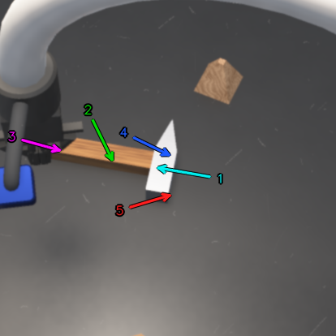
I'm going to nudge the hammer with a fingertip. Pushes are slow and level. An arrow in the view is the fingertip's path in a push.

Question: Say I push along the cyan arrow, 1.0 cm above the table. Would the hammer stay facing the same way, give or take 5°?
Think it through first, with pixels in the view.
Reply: The push goes from (209, 176) to (158, 167).
In the view, it goes mostly left.
The center of mass is at (157, 165).
The push's line passes through the center of mass.
Pushing left, through the center of mass, slides it with almost no turn.
Answer: Yes.
